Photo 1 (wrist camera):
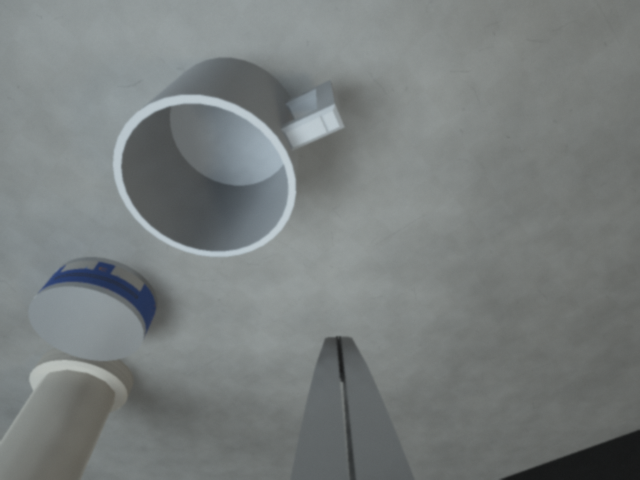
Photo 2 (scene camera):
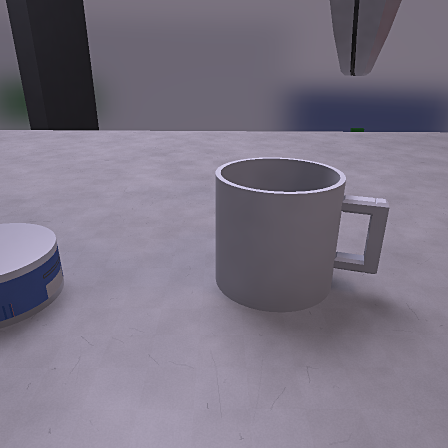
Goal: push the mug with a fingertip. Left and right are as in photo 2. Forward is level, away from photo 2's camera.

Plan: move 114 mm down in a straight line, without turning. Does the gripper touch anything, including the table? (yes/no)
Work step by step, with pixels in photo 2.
Path of the gripper's tip: [355, 75] to [325, 295]
Height above the table: 144 mm to 30 mm
Nothing is in the way.
Answer: no
